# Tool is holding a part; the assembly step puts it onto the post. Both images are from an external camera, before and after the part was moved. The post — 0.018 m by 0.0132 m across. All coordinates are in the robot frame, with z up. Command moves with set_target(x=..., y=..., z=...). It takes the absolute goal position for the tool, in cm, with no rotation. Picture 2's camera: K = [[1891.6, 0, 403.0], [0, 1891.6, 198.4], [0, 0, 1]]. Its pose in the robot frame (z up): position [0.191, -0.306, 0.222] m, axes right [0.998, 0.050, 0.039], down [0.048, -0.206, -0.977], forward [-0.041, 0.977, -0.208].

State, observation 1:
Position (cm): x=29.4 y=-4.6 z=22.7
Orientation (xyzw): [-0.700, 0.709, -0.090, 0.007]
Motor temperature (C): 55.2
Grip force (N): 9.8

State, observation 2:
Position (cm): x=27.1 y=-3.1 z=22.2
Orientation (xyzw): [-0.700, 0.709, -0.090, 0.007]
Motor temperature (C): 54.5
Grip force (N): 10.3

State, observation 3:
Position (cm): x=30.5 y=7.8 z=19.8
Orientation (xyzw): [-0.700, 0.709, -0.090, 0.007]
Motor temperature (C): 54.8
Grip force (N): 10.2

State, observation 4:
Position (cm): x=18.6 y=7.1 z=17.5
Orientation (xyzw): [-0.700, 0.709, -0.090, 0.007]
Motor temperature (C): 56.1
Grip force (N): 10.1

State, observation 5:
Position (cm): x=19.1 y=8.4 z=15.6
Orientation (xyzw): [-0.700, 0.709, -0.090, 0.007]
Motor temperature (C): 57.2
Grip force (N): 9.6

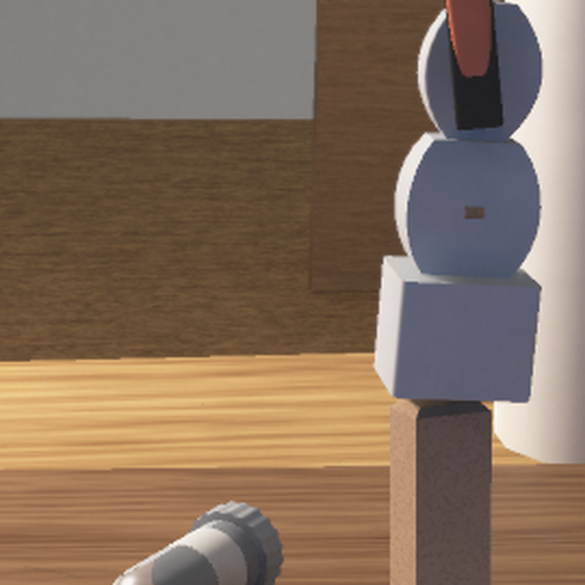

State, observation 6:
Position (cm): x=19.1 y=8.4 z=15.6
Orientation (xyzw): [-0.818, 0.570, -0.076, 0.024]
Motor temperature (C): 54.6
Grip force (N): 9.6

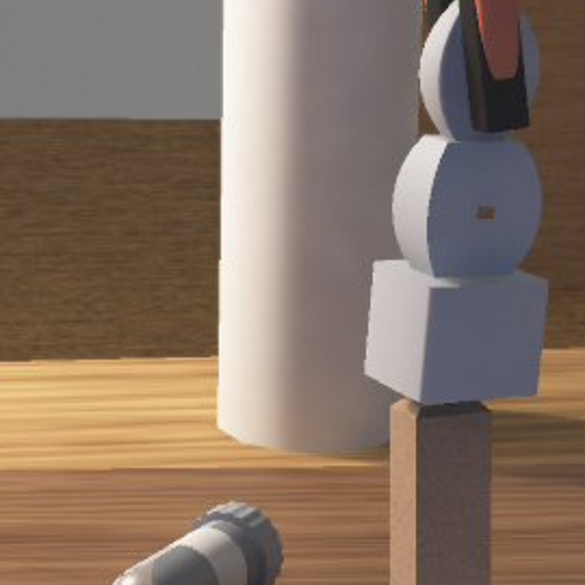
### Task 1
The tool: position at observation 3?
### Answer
x=30.5 y=7.8 z=19.8

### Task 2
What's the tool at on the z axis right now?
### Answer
15.6
